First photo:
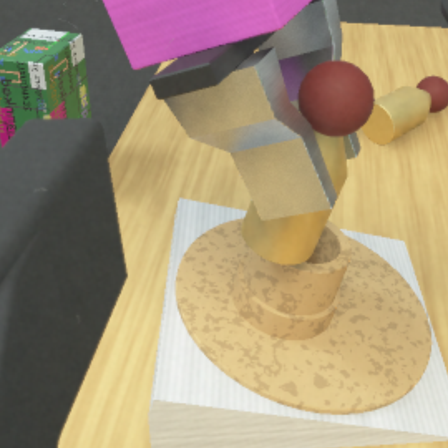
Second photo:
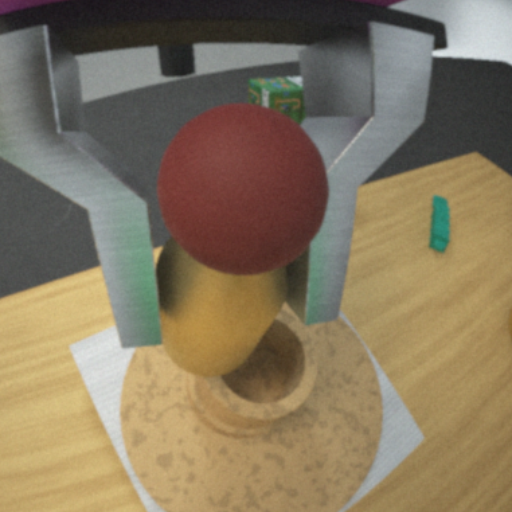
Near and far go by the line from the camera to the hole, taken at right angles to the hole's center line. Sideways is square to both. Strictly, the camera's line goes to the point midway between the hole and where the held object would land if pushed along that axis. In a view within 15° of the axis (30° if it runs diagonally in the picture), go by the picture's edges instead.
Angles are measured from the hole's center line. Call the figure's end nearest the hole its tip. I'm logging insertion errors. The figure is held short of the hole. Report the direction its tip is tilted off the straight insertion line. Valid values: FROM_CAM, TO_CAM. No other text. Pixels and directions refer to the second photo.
FROM_CAM

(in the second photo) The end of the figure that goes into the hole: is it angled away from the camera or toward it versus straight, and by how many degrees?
Away from the camera, 4°

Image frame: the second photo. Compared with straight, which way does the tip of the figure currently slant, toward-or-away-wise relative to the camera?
Away from the camera

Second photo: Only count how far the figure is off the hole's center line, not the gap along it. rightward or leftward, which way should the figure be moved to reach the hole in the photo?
rightward

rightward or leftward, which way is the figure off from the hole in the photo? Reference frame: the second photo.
leftward

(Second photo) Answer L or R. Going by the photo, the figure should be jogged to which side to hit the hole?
R
